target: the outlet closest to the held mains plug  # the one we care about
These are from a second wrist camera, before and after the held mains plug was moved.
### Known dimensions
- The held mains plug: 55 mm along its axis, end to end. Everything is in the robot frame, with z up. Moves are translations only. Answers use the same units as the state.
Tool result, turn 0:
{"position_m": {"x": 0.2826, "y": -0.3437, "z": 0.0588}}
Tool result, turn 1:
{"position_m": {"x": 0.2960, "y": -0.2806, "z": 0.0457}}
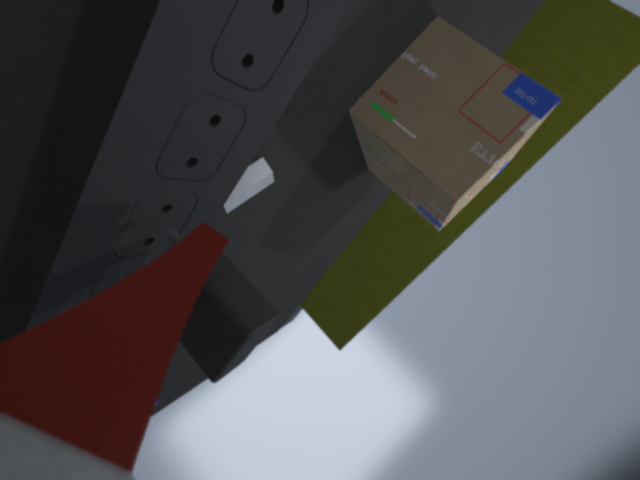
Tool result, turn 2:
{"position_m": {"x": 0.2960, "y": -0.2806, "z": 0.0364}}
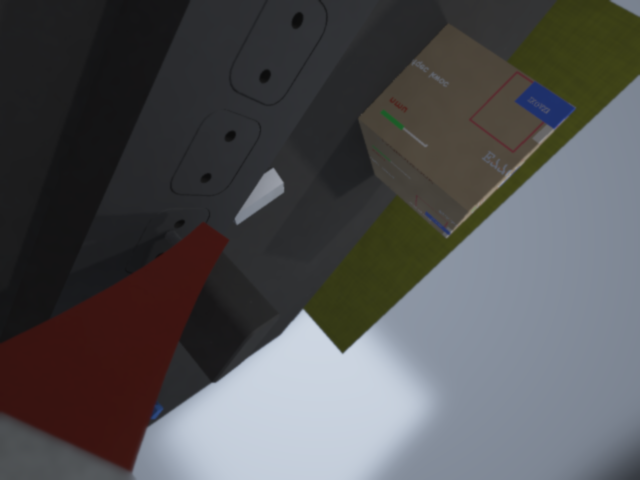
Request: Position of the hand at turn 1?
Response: {"x": 0.2960, "y": -0.2806, "z": 0.0457}
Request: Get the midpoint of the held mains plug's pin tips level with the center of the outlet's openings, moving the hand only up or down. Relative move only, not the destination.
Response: {"x": 0.0000, "y": 0.0000, "z": -0.0002}
